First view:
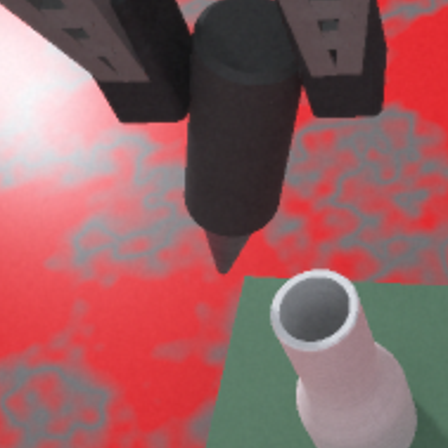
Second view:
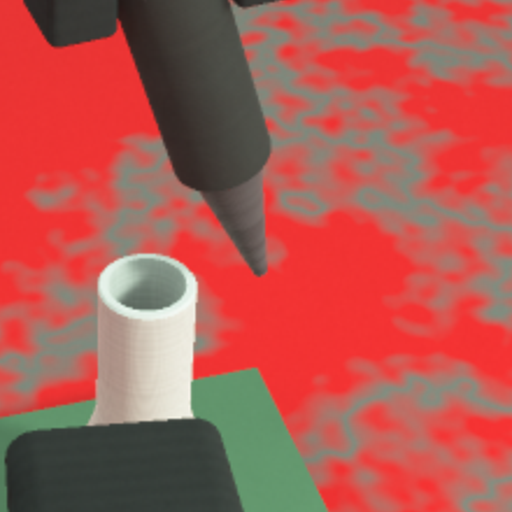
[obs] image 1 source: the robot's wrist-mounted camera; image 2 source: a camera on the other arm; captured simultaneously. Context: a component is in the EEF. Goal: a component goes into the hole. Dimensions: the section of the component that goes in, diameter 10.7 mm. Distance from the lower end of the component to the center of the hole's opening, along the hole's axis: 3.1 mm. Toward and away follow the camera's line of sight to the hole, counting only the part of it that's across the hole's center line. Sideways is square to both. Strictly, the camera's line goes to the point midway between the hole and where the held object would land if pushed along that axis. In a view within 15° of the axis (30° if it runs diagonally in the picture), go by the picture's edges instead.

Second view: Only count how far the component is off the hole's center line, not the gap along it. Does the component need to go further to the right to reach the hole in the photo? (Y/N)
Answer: N

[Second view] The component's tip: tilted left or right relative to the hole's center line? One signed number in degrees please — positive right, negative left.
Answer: +16

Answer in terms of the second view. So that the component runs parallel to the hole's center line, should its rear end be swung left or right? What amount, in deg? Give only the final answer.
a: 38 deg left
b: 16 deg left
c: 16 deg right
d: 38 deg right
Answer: c

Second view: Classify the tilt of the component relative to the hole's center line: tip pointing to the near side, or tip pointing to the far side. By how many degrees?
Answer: Far side, 8 deg

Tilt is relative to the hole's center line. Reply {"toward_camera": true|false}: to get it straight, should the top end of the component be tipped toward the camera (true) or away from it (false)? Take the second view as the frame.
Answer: {"toward_camera": false}
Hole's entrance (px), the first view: [314, 308]
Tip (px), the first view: [223, 268]
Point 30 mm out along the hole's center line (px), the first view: [275, 219]
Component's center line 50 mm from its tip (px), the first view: [244, 98]
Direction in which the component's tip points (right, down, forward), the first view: [-0.26, 0.54, 0.80]
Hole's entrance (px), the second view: [147, 284]
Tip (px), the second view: [260, 271]
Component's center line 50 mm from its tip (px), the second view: [175, 15]
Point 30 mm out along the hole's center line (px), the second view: [152, 120]
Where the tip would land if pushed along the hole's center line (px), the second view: [258, 286]
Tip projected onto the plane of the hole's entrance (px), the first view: [228, 276]
